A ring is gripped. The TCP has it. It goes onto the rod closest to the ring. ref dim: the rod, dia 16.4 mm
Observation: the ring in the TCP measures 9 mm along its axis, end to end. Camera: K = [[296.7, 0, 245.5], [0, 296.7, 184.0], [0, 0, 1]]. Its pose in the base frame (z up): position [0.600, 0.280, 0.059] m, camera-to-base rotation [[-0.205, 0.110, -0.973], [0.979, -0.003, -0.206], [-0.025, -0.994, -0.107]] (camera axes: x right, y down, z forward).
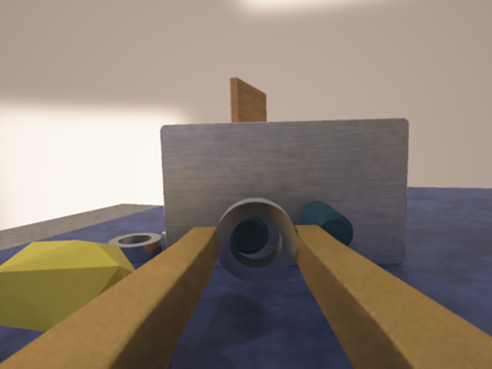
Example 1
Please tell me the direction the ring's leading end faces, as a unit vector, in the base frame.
[-0.98, -0.18, 0.00]

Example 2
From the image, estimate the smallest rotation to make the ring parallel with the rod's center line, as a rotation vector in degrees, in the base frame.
[0, 0, 0]

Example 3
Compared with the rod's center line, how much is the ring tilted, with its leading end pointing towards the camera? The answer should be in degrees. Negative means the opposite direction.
0

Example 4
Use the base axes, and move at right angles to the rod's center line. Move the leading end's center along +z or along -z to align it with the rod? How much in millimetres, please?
0.6 mm -z

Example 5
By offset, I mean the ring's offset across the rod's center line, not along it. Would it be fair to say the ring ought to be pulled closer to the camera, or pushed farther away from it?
pushed

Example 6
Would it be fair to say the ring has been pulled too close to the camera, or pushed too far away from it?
pulled
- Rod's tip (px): (248, 236)
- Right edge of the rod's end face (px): (264, 236)
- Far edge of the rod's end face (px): (247, 251)
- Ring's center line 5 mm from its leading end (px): (255, 239)
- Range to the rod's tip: 11.9 cm
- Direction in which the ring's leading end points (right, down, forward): [0.03, -0.11, 0.99]
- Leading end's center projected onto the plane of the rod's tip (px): (255, 234)
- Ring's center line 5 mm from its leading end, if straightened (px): (255, 239)
